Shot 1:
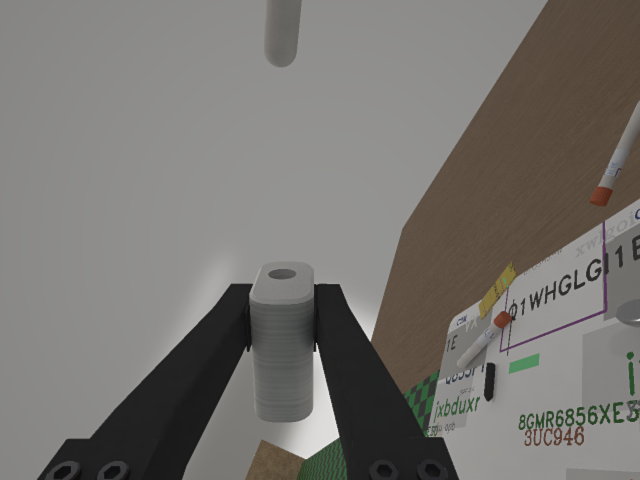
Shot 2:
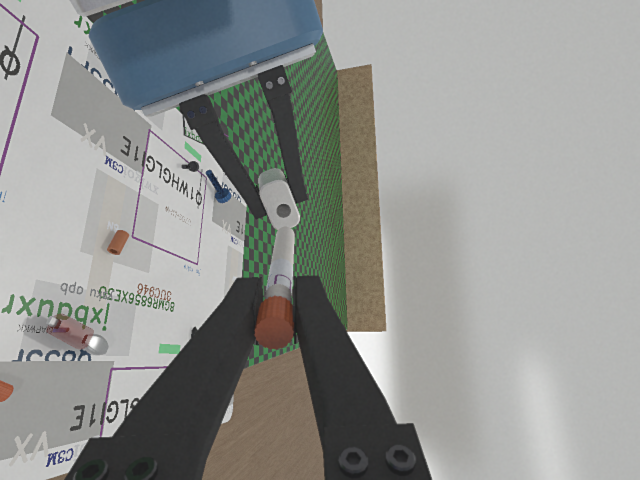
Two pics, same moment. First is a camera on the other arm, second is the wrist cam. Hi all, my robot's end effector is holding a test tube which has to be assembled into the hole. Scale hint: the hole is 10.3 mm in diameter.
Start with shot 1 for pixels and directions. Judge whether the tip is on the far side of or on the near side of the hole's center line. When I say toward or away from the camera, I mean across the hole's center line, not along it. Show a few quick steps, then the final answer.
Shot 1: tip at (278,67), hole at (282,273)
Shot 2: tip at (285,232), hole at (283,210)
Let g be the gap along the axis, d the offset away from shot 1's camera, and s the offset to the right in shot 1
s ≈ 0.1 mm
In shot 1 it looks 59.4 mm out along the axis: 0.93 g + 0.37 d = 59.4
In shot 2 it looks 11.5 mm out along the axis: 0.29 g + 0.94 d + 0.2 s = 11.5
Solving: g = 67.3 mm, d = -8.5 mm
=> Near side
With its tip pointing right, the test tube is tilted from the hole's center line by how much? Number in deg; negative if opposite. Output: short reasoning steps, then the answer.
Tip at (278,67)
10 mm back along its center line: (281,28)
If it were straight, that would be at (277,28)
The difference has a component of 4.0 px right
At about 3.6 px/mm, that's 4.0 / 3.6 = 1.1 mm
Its tail end leans asin(1.1 / 10) = 6° that way, so its tip points left
=> -6
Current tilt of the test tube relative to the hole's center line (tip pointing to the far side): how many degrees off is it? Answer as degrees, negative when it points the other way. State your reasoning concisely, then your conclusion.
Tip at (278,67)
10 mm back along its center line: (281,28)
If it were straight, that would be at (277,28)
The difference has a component of 0.4 px to the near side
At about 0.89 px/mm, that's 0.4 / 0.89 = 0.4 mm
Its tail end leans asin(0.4 / 10) = 2° that way, so its tip points to the far side
=> 2
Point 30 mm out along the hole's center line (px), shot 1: (280,191)
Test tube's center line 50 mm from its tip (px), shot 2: (280,274)
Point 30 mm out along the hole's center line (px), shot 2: (287,224)
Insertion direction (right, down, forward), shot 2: [-0.17, -0.36, 0.92]
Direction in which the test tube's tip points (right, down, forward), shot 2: [-0.05, -0.36, 0.93]
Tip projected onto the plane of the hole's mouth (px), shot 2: (277,200)
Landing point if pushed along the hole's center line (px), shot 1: (283,283)
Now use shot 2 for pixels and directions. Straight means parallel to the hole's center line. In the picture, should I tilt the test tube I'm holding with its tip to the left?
Yes
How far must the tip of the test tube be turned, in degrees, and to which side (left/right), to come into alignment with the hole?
7 degrees, left
